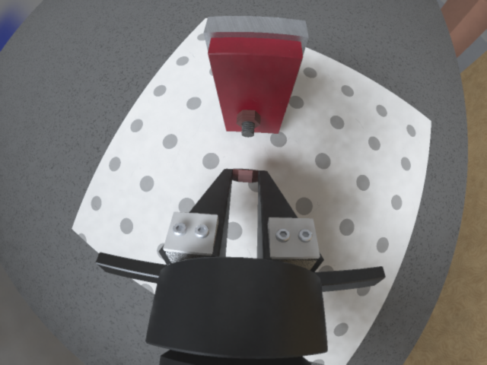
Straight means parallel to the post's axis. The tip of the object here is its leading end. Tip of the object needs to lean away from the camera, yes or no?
Yes
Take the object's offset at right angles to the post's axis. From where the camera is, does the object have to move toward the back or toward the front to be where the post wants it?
back
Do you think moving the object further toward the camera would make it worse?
Yes
